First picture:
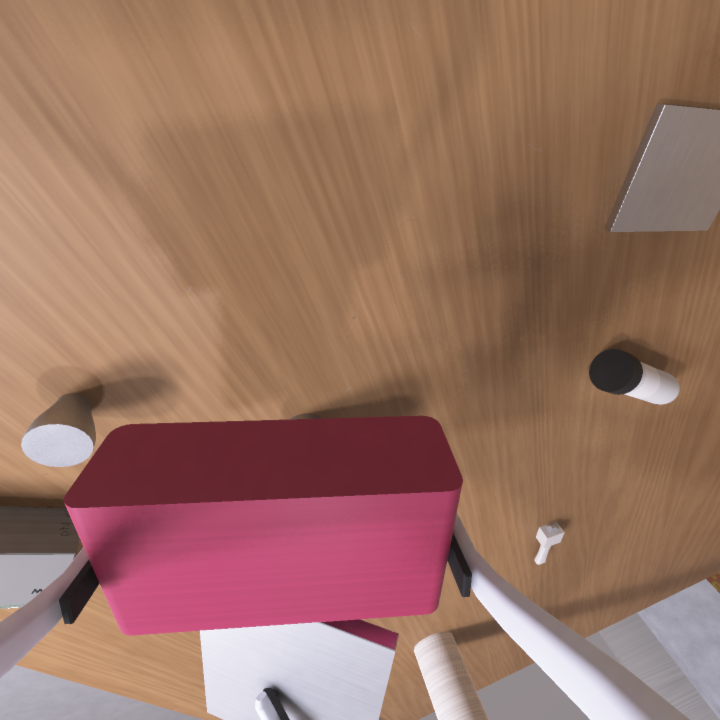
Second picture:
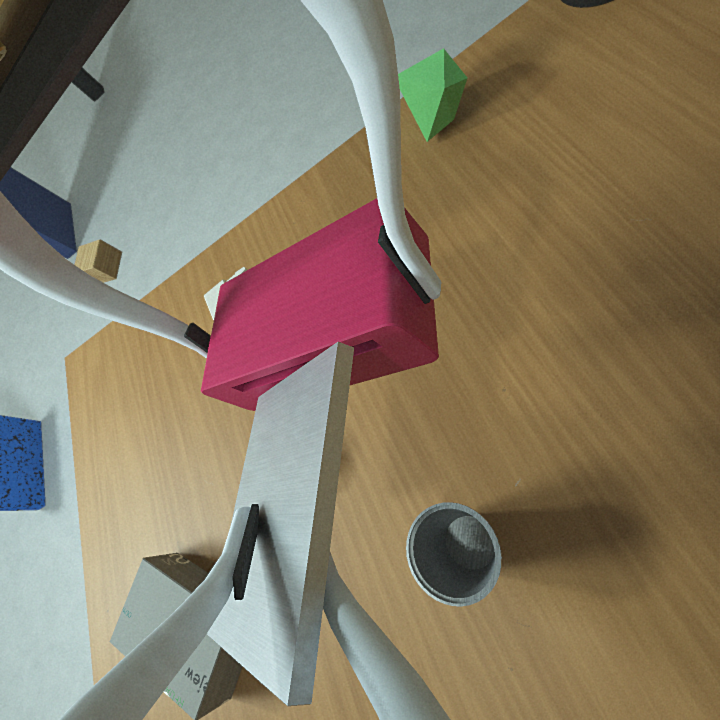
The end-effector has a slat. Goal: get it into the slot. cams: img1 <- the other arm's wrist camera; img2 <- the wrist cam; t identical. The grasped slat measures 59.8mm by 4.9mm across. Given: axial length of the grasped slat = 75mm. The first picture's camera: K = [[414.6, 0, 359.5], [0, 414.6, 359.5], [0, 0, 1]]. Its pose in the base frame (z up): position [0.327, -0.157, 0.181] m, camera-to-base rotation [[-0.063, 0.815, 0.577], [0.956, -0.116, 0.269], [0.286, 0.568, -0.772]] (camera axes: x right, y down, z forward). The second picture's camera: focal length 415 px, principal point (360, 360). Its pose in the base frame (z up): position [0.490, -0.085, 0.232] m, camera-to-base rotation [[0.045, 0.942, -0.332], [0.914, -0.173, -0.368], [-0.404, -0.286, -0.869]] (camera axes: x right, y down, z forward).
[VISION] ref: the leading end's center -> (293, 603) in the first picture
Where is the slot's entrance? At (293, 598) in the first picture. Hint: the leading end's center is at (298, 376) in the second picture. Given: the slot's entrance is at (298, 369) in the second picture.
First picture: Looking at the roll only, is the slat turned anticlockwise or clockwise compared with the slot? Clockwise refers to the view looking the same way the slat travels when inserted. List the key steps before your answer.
Across its leading end, its midline runs from (200, 568) to (397, 642)
Matched to the slot, that would run from (181, 604) to (398, 602)
So it's rolled about 21° anticlockwise
Final answer: anticlockwise
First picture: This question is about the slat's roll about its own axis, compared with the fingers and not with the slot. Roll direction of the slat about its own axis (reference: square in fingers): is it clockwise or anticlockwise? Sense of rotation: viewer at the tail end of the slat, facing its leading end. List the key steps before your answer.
Across its leading end, its midline runs from (200, 568) to (397, 642)
Square in the fingers, that would run from (236, 536) to (371, 694)
So it's rolled about 28° clockwise
Final answer: clockwise
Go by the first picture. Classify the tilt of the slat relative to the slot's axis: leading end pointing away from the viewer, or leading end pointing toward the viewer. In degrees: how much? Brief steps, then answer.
Leading end at (293, 603)
50 mm back along its center line: (287, 700)
If it were straight, that would be at (300, 692)
The difference has a component of 5.2 px toward the viewer
At about 3.49 px/mm, that's 5.2 / 3.49 = 1.5 mm
Its tail end leans asin(1.5 / 50) = 2° that way, so its leading end points away from the viewer
Final answer: away, 2°
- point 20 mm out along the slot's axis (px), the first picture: (296, 638)
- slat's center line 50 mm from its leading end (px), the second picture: (267, 549)
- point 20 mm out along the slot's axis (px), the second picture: (294, 430)
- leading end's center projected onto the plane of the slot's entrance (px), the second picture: (298, 369)
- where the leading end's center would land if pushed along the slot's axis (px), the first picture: (292, 598)
